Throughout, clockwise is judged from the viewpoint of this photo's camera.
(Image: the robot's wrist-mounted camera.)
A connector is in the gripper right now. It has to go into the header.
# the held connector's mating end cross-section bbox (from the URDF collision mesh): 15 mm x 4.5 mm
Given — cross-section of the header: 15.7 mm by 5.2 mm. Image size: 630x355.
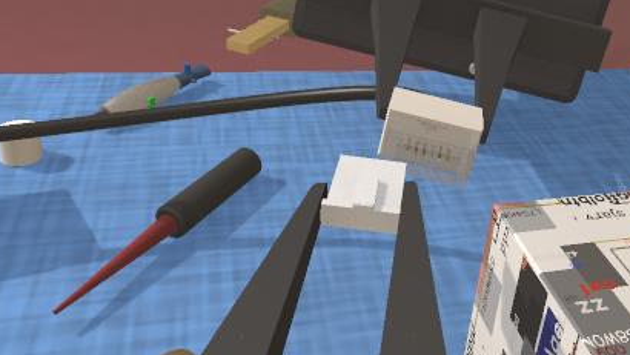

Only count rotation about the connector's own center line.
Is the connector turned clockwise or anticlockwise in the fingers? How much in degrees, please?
9.1° clockwise
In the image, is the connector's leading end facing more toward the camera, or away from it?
Away
